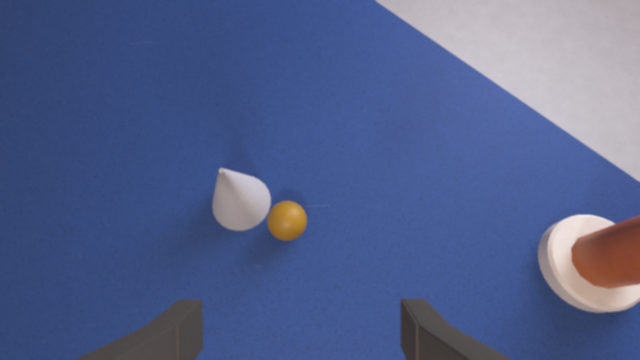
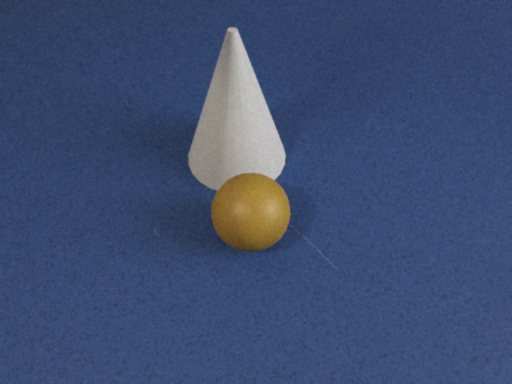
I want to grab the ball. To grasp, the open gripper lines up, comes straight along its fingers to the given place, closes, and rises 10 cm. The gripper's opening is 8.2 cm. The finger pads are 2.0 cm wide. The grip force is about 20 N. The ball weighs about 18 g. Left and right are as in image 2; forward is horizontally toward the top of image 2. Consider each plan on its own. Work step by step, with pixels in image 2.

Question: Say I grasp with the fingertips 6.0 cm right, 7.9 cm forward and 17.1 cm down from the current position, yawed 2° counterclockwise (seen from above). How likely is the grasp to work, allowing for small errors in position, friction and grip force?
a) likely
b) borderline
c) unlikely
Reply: Open fingertips: (193, 149) and (303, 264)
Their height above the table: 3.2 cm
Way in: clear.
The fingers overlap it by 0.6 cm from their tips.
They meet a corner or a slope.
That's too steep for friction to hold.
Answer: c

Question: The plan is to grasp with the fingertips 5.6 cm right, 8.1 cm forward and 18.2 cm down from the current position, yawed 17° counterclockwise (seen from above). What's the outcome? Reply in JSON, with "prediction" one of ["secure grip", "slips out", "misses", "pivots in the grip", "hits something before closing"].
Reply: Open fingertips: (174, 170) and (305, 254)
Their height above the table: 2.1 cm
Way in: clear.
The fingers overlap it by 1.6 cm from their tips.
Width at the pads: 3.7 cm
Once gripped, the pads press on it about 10° from head-on.
Weight: about 18 g
Center of mass: (250, 212)
The pads can hold that.
Answer: {"prediction": "secure grip"}

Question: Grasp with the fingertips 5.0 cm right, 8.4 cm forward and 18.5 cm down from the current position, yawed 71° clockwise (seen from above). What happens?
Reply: Open fingertips: (167, 269) and (267, 158)
Their height above the table: 1.7 cm
Way in: a finger hits the cone at (228, 28).
Answer: A finger hits the cone on the way in.

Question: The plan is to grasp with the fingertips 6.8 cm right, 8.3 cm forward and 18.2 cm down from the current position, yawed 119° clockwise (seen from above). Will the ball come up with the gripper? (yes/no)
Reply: Open fingertips: (174, 215) and (338, 199)
Their height above the table: 2.0 cm
Way in: clear.
The fingers overlap it by 1.8 cm from their tips.
Width at the pads: 3.8 cm
Once gripped, the pads press on it about 10° from head-on.
Weight: about 18 g
Center of mass: (250, 212)
The pads can hold that.
Answer: yes
